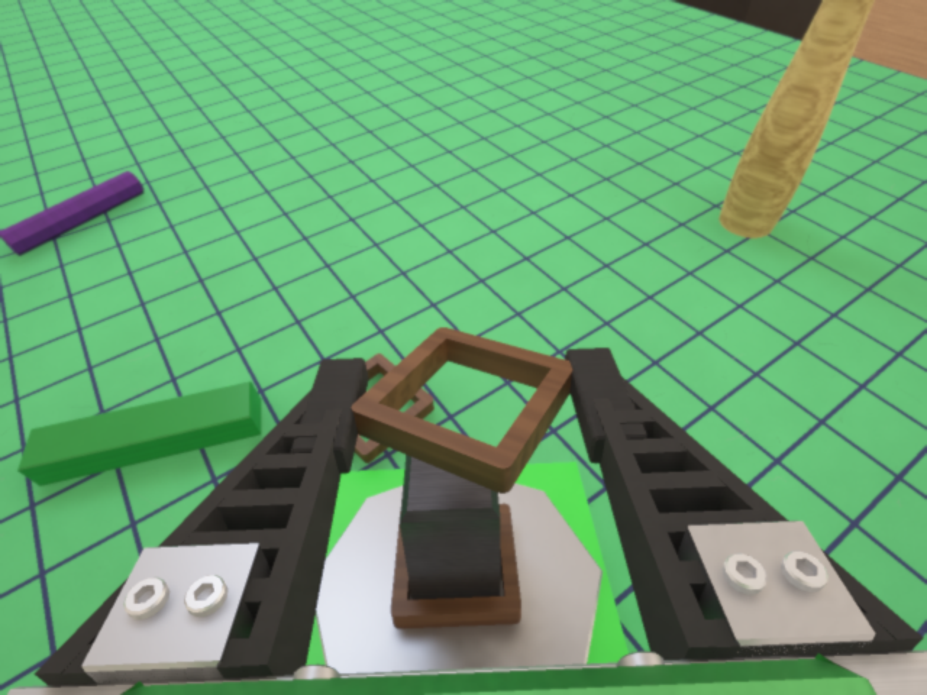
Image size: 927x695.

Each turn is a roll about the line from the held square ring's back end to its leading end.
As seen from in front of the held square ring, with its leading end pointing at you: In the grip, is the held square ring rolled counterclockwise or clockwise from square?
Counterclockwise
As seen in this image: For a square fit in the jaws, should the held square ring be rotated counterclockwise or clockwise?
Counterclockwise
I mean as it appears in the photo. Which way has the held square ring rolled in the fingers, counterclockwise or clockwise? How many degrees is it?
31 degrees clockwise
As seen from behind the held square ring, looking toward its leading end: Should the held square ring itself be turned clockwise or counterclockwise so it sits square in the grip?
Counterclockwise
